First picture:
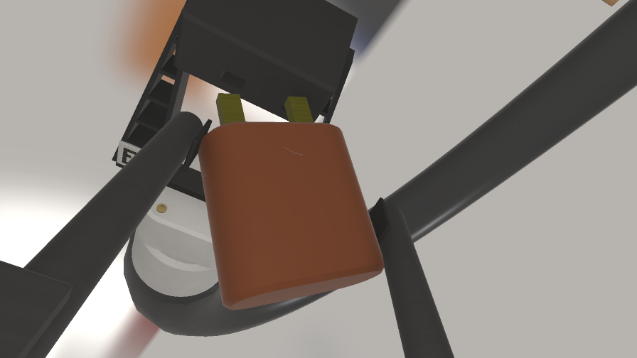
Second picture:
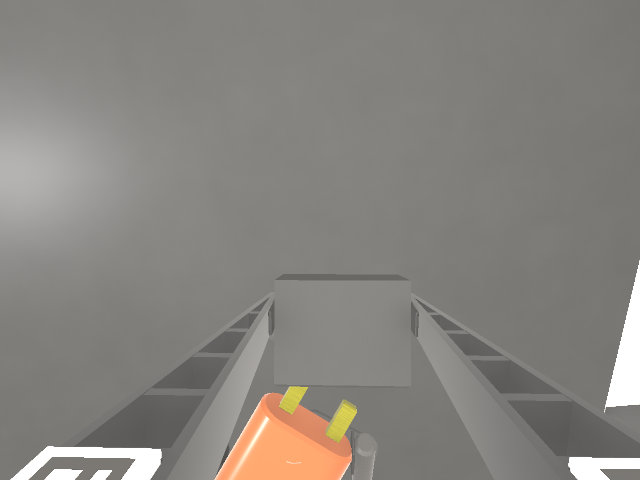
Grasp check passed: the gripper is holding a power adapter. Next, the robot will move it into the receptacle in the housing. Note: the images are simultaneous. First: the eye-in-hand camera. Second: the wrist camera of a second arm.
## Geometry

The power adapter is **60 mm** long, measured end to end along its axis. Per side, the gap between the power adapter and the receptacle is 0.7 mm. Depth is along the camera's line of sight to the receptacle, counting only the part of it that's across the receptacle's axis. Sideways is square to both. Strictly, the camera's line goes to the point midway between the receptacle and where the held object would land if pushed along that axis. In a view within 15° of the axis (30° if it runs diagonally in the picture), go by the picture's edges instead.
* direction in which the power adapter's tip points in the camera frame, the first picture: [-0.25, -0.89, 0.37]
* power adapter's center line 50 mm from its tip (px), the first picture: [300, 252]
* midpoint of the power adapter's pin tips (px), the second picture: [327, 390]
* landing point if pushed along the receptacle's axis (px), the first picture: [269, 83]
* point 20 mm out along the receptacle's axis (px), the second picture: [327, 431]
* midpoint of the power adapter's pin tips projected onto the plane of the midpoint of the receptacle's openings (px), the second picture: [327, 373]
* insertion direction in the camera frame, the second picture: [0.00, -1.00, 0.01]
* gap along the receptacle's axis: 7.0 mm

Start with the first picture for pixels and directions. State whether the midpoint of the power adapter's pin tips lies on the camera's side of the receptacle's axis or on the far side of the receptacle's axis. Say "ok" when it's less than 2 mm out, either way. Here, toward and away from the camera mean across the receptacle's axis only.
camera's side
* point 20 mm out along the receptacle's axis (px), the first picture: [243, 139]
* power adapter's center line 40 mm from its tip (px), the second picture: [278, 474]
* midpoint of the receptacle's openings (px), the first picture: [263, 95]

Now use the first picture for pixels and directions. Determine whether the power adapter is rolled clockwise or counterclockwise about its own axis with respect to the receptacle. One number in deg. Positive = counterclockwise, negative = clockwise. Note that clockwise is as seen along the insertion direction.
0.0
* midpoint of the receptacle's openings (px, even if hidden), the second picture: [327, 379]

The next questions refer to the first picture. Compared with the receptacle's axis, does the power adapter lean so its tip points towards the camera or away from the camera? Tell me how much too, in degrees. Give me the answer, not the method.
towards, 0.6 degrees

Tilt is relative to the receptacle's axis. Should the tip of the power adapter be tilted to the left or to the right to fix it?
The tip should be tilted to the right.
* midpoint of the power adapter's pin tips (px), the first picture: [262, 98]
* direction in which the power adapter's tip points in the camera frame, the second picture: [0.50, -0.86, -0.01]

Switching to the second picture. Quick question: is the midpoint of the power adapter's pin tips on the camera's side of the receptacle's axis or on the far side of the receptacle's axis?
far side

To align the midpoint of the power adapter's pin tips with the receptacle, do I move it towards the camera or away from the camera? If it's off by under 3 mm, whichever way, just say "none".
towards
